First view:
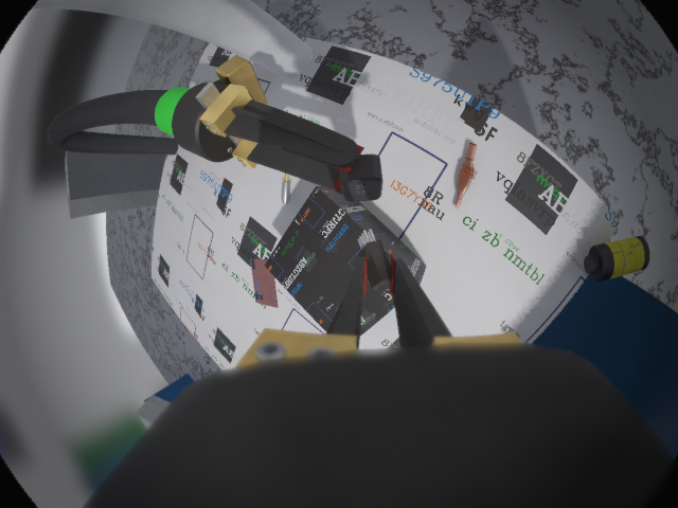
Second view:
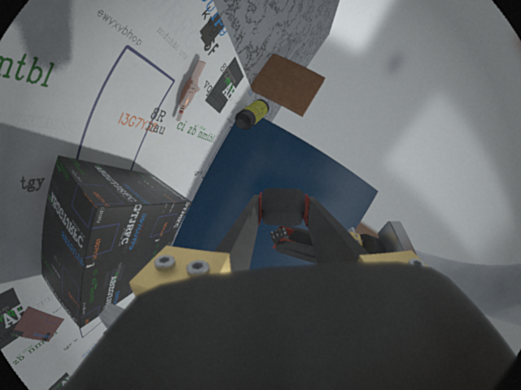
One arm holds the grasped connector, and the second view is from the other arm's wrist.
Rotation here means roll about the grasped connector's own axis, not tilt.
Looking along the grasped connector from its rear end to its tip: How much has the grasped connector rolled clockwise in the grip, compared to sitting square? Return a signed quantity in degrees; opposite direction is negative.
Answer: 20

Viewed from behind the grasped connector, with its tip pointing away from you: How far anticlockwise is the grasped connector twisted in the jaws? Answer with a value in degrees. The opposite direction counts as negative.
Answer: -20
